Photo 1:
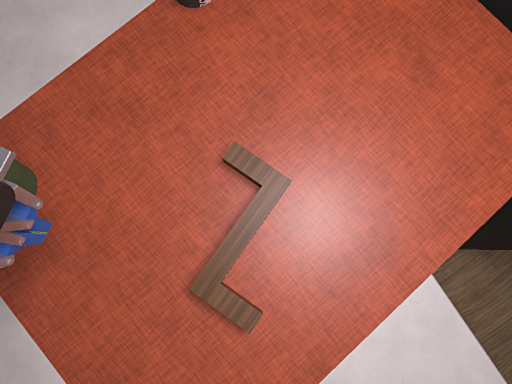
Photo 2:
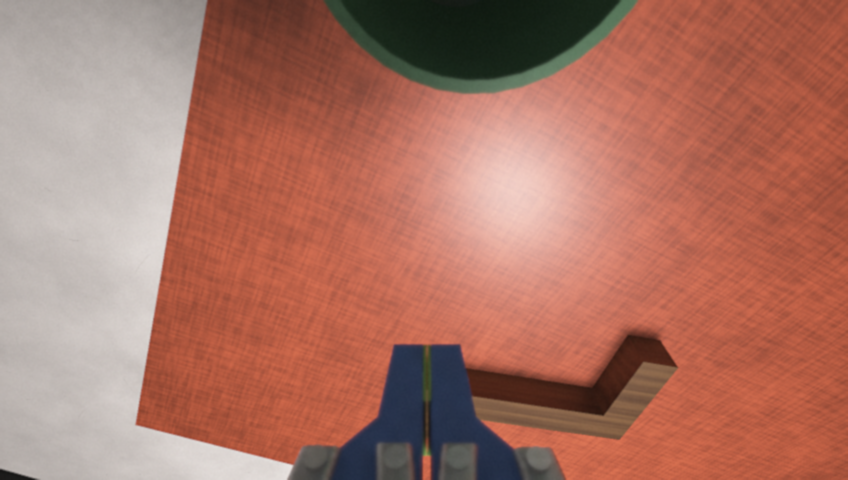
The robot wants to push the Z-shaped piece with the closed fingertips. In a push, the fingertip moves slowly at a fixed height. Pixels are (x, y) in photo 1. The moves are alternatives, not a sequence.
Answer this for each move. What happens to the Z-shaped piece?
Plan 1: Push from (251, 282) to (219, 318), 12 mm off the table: It slides, and turns clockwise by about 10° (seen from above).
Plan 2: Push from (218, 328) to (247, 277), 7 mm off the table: It slides, and turns counterclockwise by about 15° (seen from above).
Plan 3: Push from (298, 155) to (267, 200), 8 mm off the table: It slides along with almost no turn.
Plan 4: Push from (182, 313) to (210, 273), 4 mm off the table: It slides along with almost no turn.
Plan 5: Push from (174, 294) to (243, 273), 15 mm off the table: It slides, and turns counterclockwise by about 25° (seen from above).
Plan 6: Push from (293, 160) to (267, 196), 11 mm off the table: It slides along with almost no turn.
